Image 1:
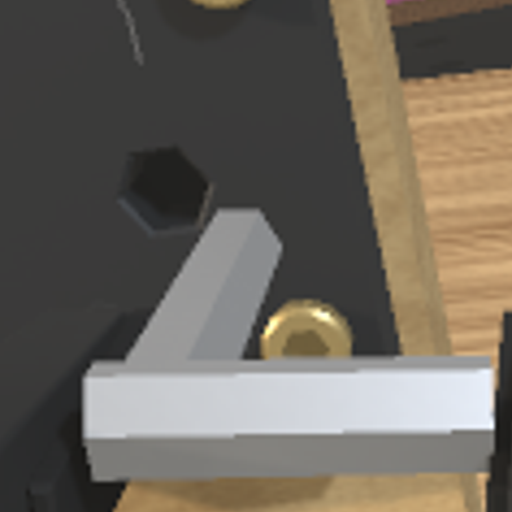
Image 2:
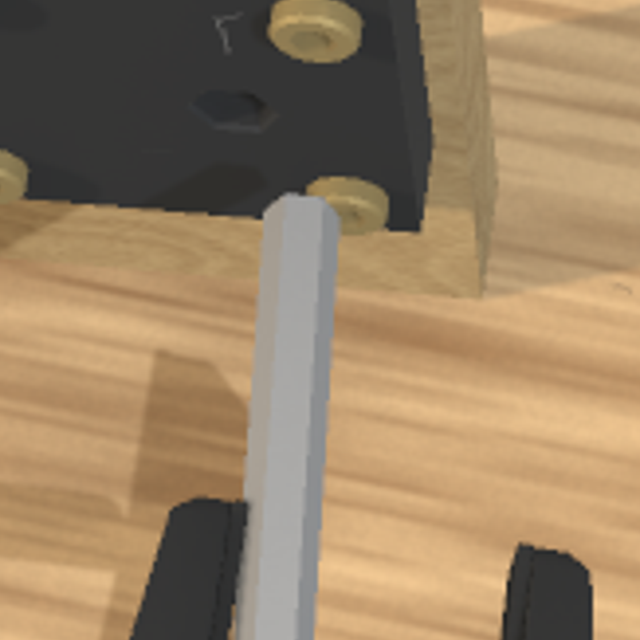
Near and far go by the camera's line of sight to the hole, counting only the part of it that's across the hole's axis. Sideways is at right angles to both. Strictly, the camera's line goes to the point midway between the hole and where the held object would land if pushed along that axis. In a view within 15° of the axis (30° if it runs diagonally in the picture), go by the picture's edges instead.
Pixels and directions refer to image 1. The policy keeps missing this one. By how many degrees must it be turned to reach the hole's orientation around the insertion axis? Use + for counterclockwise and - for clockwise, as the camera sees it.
8.8°
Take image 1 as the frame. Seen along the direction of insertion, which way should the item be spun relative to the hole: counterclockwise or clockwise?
It should be spun counterclockwise.
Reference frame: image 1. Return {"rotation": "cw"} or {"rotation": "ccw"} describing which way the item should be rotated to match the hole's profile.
{"rotation": "ccw"}
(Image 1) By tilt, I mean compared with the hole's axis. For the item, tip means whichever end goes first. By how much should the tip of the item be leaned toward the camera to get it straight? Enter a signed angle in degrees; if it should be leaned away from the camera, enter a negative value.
8.6°
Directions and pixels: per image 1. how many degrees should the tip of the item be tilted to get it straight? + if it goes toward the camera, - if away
+8.6°
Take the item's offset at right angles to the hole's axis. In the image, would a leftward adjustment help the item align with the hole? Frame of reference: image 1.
Yes
